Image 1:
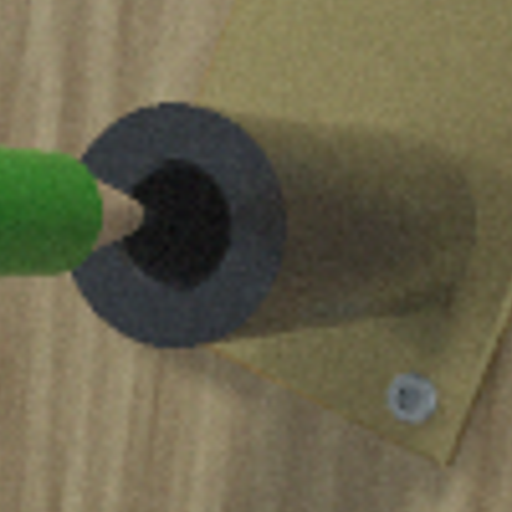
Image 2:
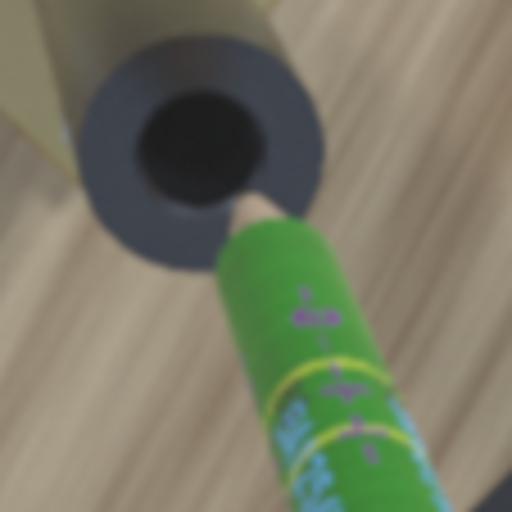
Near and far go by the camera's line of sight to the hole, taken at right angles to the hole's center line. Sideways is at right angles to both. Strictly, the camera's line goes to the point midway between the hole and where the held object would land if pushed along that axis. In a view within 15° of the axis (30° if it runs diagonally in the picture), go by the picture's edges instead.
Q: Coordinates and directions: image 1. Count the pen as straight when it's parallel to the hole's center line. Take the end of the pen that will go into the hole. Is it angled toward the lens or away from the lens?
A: Toward the lens

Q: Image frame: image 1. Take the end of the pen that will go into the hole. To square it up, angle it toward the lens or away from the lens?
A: Away from the lens

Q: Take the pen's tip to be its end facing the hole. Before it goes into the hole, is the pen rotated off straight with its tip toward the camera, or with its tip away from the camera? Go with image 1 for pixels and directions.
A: It's rotated with its tip toward the camera.

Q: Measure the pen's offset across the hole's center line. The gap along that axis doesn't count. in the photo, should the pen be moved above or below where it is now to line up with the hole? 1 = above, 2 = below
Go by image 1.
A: 2

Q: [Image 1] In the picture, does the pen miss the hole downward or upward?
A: It misses upward in the picture.

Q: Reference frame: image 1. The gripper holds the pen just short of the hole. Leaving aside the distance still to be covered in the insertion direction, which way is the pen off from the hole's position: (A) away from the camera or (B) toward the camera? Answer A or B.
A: B

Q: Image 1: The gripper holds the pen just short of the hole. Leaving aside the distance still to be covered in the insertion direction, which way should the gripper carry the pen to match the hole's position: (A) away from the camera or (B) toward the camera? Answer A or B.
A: A
